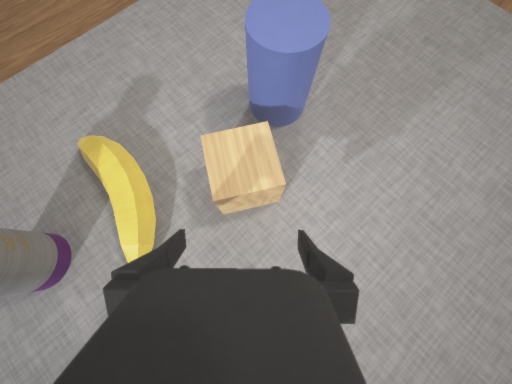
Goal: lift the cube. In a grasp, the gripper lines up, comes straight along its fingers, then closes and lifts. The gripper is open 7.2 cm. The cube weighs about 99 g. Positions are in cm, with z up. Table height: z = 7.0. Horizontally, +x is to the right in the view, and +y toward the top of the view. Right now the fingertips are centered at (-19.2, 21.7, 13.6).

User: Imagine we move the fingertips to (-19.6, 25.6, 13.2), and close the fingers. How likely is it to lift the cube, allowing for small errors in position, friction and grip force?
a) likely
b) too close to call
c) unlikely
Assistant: c

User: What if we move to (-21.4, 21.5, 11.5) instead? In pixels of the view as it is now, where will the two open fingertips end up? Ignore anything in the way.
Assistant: (165, 243) and (263, 243)

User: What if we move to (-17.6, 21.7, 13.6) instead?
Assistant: (210, 238) and (322, 238)

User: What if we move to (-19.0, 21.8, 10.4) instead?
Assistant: (201, 238) and (293, 239)
